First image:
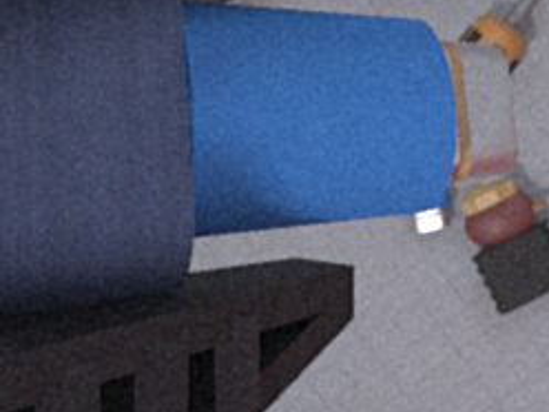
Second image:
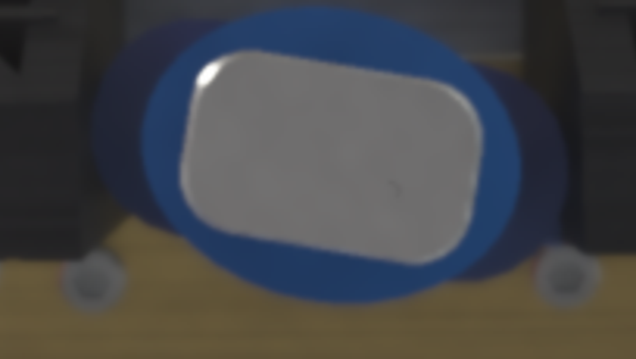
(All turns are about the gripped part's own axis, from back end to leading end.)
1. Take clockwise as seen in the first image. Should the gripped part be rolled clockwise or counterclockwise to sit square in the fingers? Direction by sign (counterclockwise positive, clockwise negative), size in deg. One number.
-10.4
